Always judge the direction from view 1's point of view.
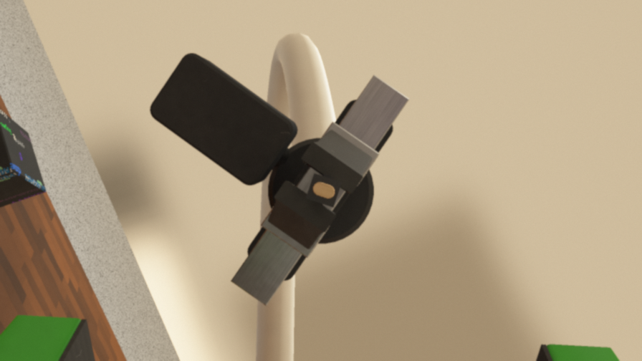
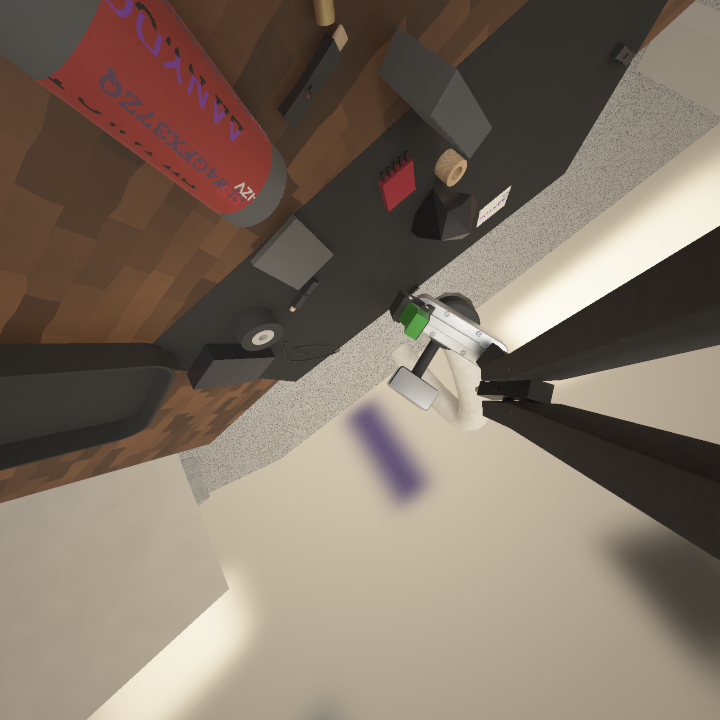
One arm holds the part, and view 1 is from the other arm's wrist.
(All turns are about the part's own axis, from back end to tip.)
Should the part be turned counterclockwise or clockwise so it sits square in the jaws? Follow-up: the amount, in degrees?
Clockwise, 16.3 deg
